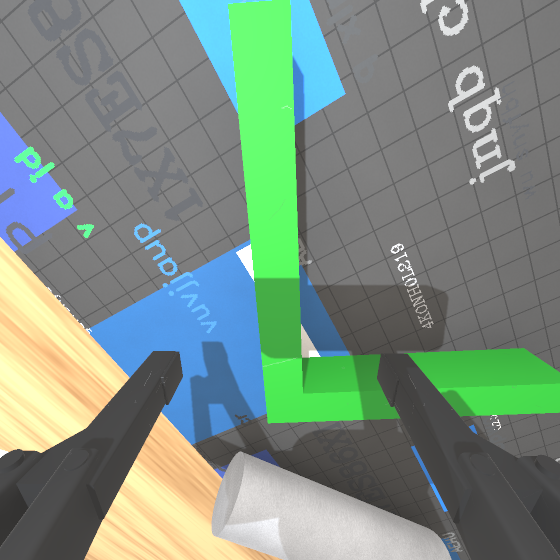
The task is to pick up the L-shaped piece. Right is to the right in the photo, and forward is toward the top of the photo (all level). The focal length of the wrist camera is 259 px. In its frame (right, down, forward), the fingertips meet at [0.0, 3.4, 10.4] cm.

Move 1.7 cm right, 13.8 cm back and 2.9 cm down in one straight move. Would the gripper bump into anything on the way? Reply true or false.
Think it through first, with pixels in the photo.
Path of the gripper's tip: [279, 365] to [305, 503]
Height above the table: 4.0 cm to 1.1 cm
After 9.9 cm, a finger hits the solid steel rod at [234, 481].
Answer: true

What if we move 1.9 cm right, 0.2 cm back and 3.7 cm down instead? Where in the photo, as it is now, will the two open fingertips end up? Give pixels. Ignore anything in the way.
[242, 322] and [389, 323]

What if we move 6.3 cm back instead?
[198, 470] and [361, 472]

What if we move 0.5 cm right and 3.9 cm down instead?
[217, 317] and [362, 318]
